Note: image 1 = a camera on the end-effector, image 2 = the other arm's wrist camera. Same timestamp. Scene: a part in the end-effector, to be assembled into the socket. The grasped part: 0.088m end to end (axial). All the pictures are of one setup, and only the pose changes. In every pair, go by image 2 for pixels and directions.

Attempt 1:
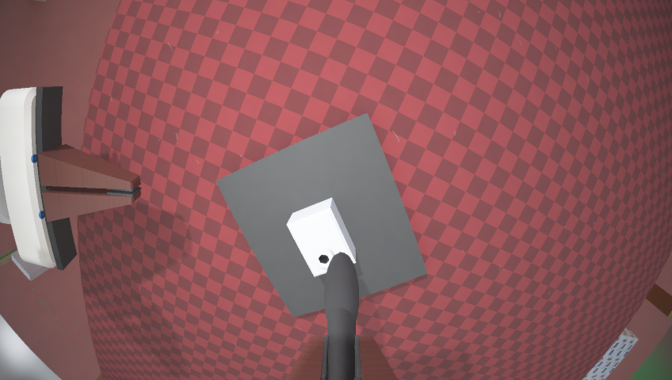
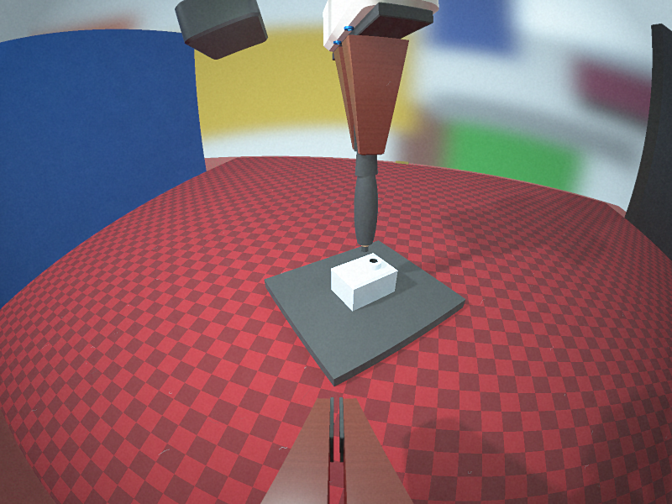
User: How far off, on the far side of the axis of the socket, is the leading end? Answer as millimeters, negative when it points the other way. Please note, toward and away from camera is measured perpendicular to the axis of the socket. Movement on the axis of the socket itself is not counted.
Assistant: +8.0
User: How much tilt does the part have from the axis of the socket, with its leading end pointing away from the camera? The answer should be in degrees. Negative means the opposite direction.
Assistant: -1
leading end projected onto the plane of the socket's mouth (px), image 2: (364, 253)

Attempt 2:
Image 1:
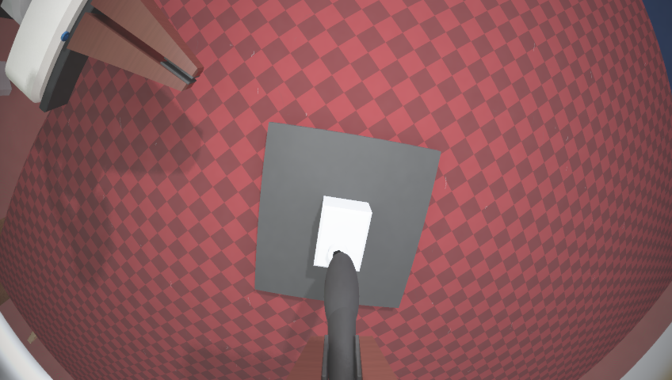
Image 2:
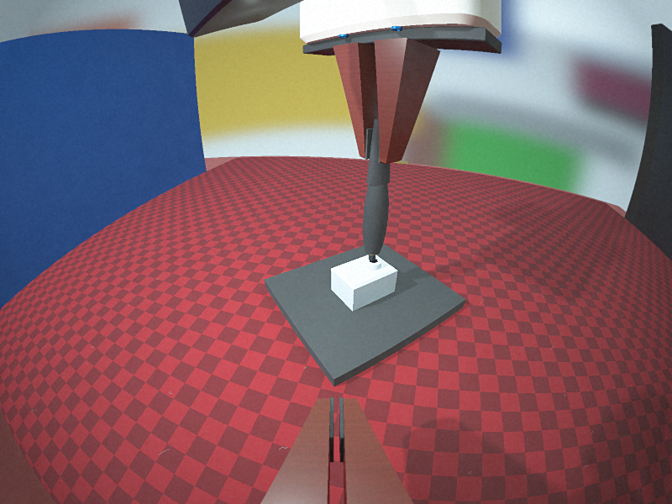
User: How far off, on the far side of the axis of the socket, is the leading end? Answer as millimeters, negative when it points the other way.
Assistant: +1.2
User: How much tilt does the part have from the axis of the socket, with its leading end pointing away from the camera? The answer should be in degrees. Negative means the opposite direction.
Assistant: +1
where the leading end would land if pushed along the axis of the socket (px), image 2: (371, 259)

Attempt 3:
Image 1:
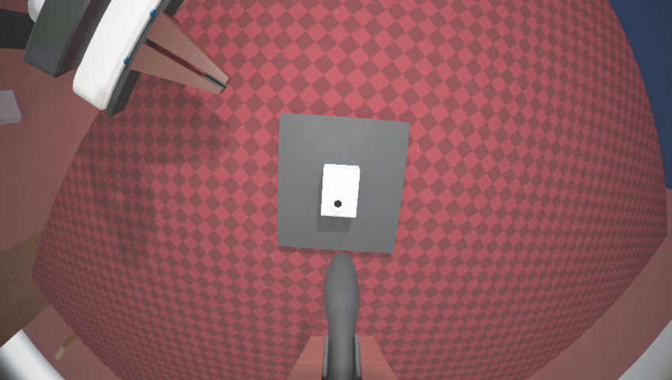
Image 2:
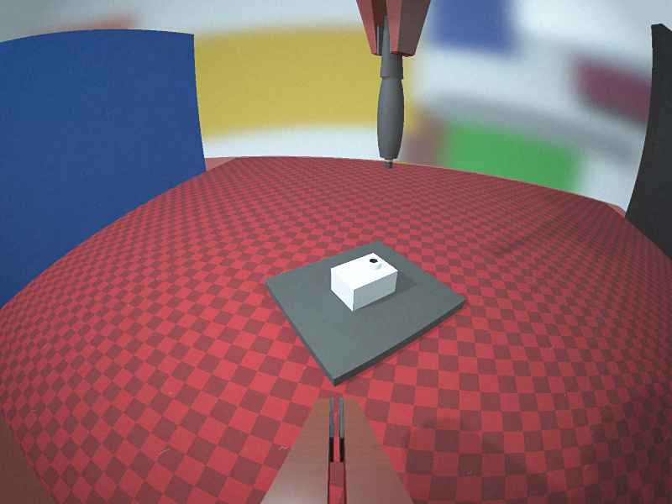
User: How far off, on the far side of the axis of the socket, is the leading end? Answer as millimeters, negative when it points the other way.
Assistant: +8.3
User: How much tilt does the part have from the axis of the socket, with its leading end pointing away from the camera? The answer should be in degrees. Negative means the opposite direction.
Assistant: 0
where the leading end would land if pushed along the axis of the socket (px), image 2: (381, 254)
